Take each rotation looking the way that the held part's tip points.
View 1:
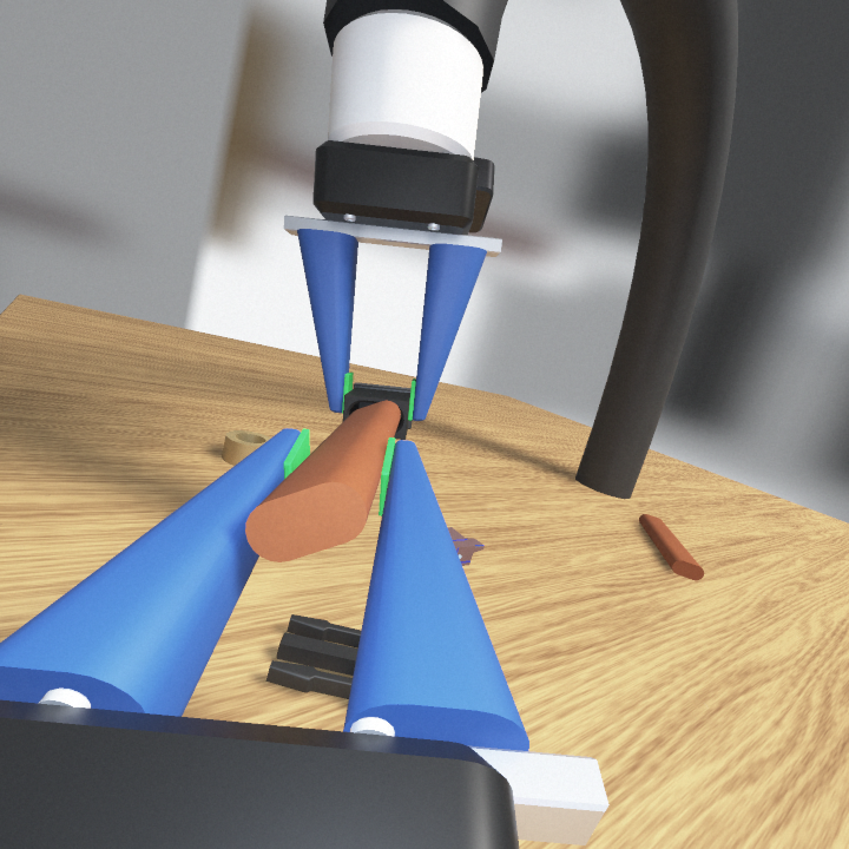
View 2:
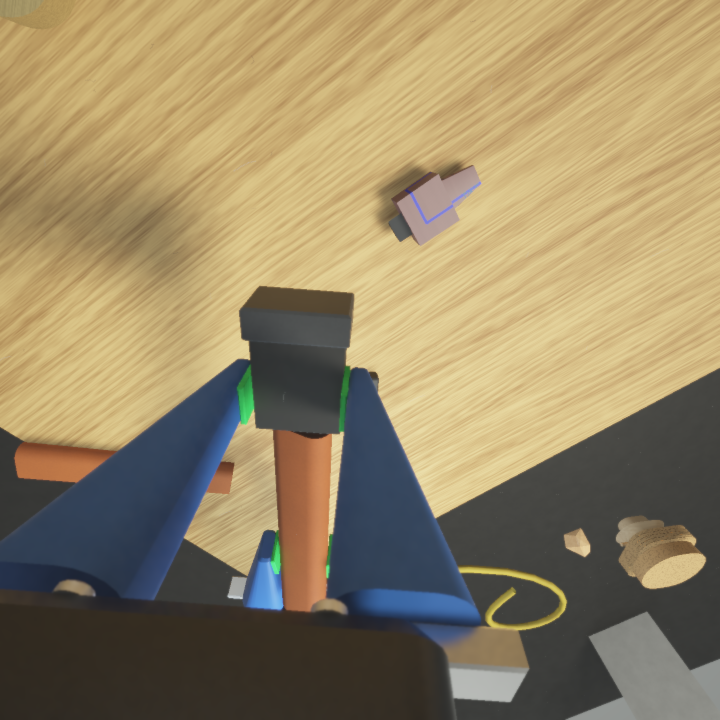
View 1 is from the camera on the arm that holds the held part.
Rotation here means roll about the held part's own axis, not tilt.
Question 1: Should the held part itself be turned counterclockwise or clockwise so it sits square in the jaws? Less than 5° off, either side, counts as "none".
clockwise
